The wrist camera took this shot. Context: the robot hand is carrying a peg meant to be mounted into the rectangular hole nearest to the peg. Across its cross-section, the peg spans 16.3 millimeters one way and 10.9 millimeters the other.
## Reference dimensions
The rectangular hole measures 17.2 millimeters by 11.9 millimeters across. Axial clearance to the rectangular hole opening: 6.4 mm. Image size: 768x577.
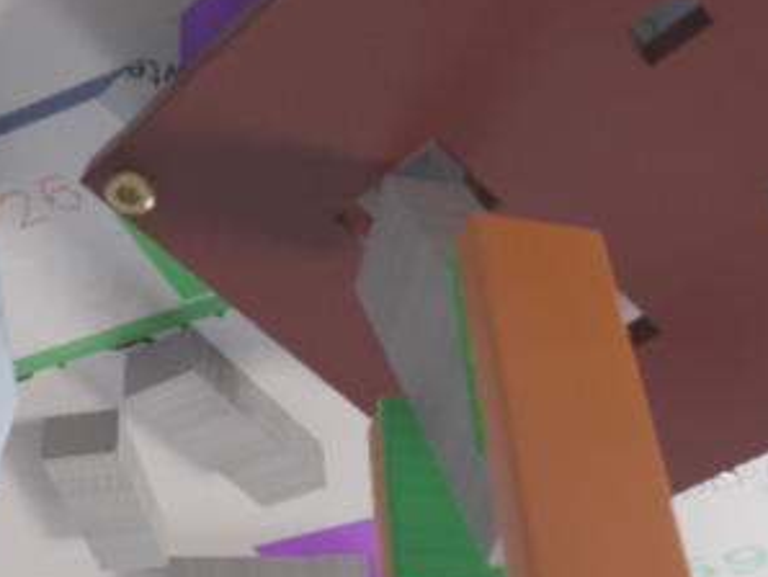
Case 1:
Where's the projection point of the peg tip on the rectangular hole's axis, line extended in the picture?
(412, 238)
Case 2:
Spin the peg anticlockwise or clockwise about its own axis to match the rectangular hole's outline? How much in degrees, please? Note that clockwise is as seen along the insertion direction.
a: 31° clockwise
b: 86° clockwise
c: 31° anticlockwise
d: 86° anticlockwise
a
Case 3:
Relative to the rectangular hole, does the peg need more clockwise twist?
Yes.
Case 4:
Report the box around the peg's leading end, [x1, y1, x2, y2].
[354, 175, 467, 296]
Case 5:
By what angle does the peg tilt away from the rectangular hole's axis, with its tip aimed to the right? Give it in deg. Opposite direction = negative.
-19
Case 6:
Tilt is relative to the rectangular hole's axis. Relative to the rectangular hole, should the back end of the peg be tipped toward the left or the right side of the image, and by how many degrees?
Toward the left side, 19 degrees
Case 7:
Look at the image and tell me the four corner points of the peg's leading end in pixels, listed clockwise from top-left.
(386, 175), (467, 186), (431, 296), (354, 287)
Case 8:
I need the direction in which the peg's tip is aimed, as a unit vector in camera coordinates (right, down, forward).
[-0.17, -0.54, 0.83]
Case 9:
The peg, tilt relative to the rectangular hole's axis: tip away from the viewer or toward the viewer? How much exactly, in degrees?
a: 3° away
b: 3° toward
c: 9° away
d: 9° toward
c
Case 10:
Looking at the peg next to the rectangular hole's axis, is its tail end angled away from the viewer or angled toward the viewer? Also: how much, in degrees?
Toward, 9°
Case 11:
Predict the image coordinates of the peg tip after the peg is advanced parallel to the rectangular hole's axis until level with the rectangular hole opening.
(412, 210)
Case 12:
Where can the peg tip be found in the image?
(409, 238)
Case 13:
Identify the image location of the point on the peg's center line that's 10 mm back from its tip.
(432, 275)
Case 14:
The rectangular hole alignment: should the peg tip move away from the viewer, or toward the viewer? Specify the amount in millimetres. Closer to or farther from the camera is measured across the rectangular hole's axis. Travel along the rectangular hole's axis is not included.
0.0 mm
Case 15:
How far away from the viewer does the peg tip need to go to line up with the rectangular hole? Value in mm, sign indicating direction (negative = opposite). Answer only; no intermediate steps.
0.0
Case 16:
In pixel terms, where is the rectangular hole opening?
(415, 210)
